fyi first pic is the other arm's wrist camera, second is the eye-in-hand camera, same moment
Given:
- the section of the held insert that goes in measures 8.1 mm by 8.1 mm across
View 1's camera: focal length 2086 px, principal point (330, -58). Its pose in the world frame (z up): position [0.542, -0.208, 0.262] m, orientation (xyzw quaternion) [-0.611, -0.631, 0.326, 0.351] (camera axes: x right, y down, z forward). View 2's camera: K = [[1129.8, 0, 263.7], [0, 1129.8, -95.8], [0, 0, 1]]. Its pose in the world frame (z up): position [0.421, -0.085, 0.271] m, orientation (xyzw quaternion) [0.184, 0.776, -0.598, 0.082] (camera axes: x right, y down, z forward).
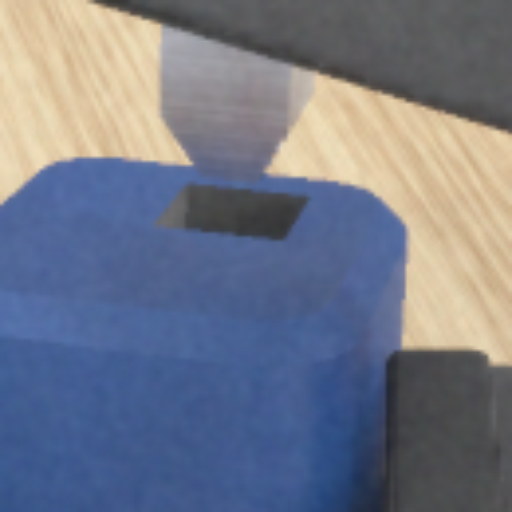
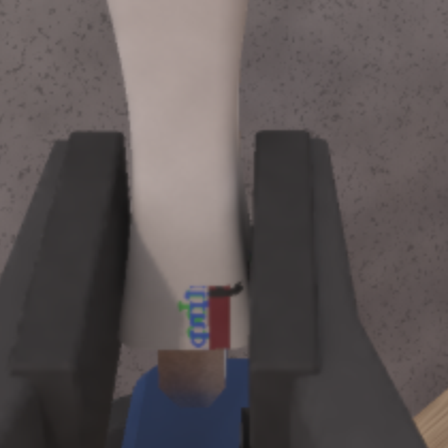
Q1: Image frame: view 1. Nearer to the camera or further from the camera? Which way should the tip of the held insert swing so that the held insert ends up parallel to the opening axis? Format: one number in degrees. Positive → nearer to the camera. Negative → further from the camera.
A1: 0

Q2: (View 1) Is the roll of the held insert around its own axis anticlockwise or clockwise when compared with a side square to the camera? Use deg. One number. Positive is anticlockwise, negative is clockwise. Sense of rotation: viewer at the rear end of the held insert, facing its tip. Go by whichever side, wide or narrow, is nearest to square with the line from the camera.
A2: -13

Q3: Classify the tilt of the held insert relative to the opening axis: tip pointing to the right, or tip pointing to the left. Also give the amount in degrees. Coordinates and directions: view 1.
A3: 0°

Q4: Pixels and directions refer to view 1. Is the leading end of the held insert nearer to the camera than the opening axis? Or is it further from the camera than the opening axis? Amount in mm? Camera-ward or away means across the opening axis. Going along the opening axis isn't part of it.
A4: 10.3 mm nearer

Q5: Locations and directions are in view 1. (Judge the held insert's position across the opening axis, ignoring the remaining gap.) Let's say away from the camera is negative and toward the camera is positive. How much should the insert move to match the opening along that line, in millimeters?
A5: -10.3 mm
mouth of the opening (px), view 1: (233, 210)
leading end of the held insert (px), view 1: (236, 171)
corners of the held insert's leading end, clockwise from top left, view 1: (215, 159), (270, 165), (257, 183), (201, 177)
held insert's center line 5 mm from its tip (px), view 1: (239, 95)
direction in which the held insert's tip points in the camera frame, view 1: [-0.04, 0.97, 0.22]
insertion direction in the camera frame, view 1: [-0.04, 0.97, 0.22]
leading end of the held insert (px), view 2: (195, 398)
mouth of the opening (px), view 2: (274, 429)
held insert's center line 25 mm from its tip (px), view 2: (189, 219)
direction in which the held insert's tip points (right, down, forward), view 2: [0.01, 0.97, 0.22]
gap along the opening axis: 6.4 mm
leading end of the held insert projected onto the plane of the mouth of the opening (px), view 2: (196, 442)
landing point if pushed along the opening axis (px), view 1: (232, 267)

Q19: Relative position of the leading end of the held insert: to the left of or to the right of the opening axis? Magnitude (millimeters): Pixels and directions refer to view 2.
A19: 10.1 mm left

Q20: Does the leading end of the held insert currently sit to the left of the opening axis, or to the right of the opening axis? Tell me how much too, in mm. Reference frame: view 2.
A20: 10.1 mm left

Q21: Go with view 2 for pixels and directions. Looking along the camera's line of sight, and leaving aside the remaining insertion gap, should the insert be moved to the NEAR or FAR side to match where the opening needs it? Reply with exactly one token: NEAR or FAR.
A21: FAR
